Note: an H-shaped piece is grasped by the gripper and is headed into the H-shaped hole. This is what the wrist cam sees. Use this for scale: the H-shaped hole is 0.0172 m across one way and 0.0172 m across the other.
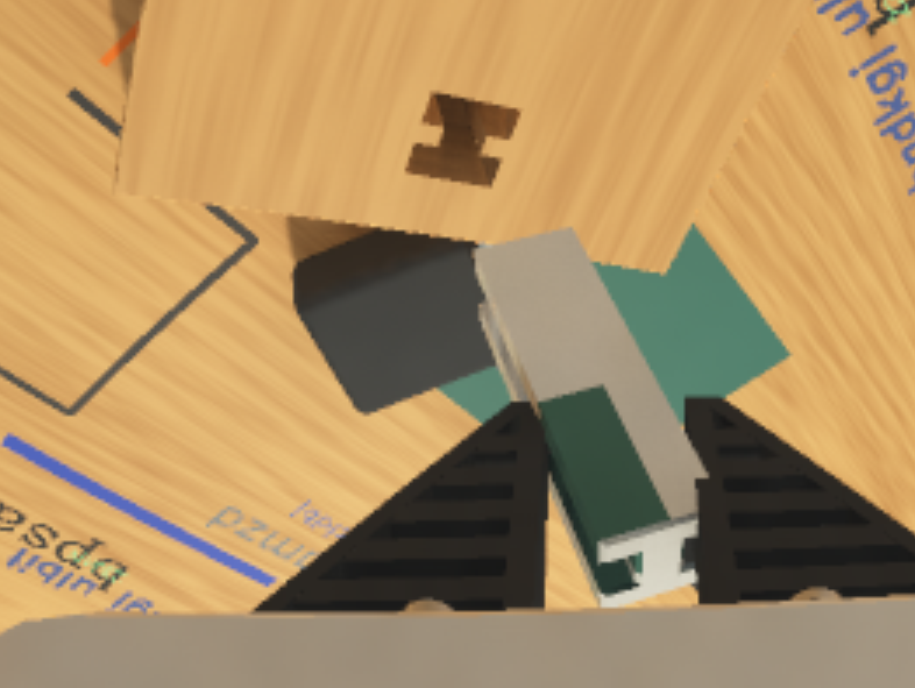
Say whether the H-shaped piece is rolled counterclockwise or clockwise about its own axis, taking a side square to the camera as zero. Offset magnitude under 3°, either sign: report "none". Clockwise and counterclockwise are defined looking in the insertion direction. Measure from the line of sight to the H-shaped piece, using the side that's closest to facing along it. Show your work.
Across its tip, its midline runs from [480, 284] to [567, 264]
Square to the camera, that would run from [483, 293] to [565, 254]
So it's rolled about 16° clockwise
=> clockwise
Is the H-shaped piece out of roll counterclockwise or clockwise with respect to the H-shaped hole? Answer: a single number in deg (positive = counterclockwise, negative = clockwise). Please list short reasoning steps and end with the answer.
Across its tip, its midline runs from [480, 284] to [567, 264]
Matched to the H-shaped hole, that would run from [482, 270] to [564, 278]
So it's rolled about 23° counterclockwise
=> 23
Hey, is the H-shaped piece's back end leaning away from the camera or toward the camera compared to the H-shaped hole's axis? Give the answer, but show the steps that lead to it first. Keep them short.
If it were straight, the H-shaped piece would be seen about 40° from end-on
It's seen about 42° from end-on
Its back end leans 42 - 40 = 2° away from the camera, so its tip points toward the camera
=> away
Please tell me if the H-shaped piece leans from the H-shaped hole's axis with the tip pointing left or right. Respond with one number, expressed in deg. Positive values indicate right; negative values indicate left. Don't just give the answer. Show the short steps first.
Tip at [524, 274]
50 mm back along its center line: [644, 528]
If it were straight, that would be at [614, 529]
The difference has a component of 29.3 px right
At about 8.32 px/mm, that's 29.3 / 8.32 = 3.5 mm
Its back end leans asin(3.5 / 50) = 4° that way, so its tip points left
=> -4
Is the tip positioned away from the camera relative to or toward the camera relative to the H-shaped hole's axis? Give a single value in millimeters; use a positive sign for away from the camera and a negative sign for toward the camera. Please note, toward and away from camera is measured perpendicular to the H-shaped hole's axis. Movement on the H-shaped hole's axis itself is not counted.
0.8
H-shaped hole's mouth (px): [462, 141]
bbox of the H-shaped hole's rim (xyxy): [406, 92, 518, 187]
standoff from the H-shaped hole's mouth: 41.4 mm
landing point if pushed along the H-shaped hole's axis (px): [478, 139]
